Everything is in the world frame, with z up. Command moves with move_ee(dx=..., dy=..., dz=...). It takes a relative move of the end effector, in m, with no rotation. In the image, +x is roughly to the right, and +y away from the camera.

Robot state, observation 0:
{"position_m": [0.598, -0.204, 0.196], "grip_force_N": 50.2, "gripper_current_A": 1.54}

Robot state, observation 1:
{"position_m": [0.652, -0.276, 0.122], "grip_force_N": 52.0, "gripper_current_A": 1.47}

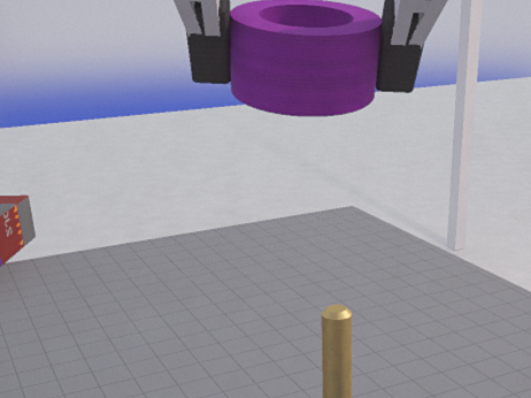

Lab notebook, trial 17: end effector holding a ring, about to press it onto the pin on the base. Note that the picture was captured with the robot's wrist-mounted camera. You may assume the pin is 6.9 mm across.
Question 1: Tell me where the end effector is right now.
[0.652, -0.276, 0.122]

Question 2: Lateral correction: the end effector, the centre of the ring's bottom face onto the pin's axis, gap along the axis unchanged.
move_ee(dx=0.007, dy=0.015, dz=0.000)
